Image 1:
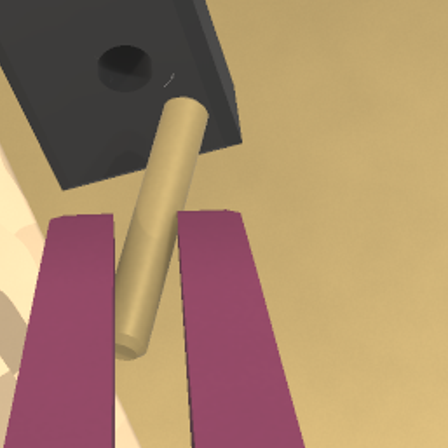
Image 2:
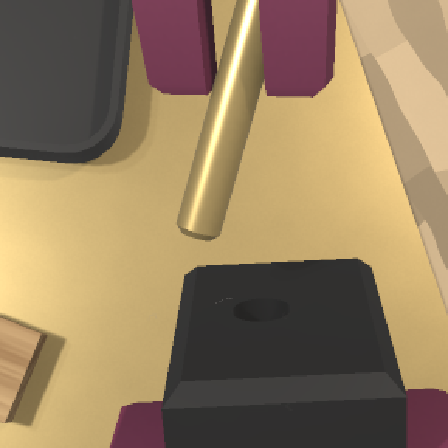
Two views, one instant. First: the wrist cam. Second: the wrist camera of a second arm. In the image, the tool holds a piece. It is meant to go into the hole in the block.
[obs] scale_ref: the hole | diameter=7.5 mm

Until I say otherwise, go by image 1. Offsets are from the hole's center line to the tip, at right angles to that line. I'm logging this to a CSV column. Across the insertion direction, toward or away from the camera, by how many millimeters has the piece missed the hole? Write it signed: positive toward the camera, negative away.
0.7
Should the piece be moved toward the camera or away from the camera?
away from the camera
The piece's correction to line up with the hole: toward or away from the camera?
Away
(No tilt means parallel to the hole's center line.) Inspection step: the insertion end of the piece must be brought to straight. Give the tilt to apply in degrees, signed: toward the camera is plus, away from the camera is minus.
-15°
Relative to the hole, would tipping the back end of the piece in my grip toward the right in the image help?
Yes
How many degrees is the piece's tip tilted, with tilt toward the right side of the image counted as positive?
16°
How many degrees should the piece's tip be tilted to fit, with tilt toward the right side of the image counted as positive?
-16°
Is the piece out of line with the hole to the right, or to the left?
right
